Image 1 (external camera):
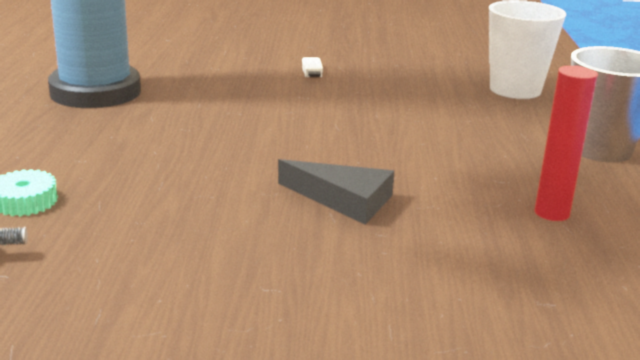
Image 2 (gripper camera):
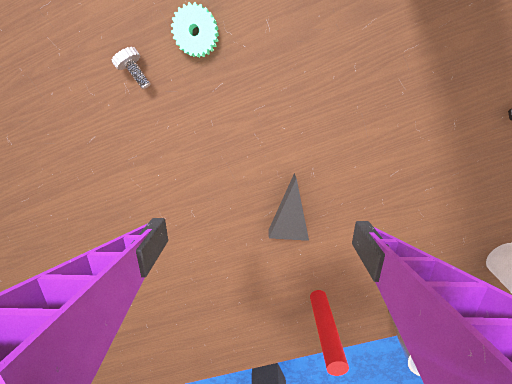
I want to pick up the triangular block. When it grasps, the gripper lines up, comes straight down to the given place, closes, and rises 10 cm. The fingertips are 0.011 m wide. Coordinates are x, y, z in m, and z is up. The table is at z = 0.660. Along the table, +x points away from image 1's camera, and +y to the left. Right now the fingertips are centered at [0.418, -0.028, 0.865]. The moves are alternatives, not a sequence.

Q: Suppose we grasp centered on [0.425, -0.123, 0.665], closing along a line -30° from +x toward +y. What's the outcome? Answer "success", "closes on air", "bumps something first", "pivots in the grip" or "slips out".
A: success

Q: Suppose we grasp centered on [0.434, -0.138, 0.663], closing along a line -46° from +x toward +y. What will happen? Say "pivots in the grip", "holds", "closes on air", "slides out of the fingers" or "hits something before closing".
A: holds

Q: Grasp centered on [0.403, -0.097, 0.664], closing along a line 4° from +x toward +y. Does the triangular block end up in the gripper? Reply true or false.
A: true

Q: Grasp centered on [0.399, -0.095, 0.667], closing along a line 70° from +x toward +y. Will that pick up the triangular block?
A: No

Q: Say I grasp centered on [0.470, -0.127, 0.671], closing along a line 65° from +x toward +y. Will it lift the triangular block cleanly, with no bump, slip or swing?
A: No

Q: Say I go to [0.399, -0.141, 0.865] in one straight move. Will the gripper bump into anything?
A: No

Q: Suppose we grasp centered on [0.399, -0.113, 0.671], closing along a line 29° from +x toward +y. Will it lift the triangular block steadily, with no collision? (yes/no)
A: no

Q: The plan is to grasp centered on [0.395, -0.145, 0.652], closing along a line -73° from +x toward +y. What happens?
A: A finger hits the table on the way in.
